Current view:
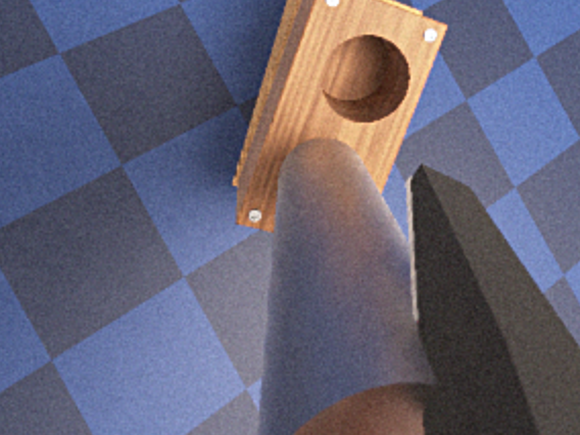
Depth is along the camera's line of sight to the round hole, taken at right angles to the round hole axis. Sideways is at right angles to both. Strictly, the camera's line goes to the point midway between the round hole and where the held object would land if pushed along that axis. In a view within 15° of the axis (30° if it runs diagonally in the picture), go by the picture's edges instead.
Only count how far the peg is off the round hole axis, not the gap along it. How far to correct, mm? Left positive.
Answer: -31 mm
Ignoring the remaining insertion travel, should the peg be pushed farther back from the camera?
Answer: No.
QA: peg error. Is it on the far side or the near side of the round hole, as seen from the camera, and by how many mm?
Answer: Far side, 25 mm
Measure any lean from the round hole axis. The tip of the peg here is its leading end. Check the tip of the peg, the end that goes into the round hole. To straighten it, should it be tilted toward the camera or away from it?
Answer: Toward the camera
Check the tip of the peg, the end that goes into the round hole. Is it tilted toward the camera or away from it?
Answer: Away from it
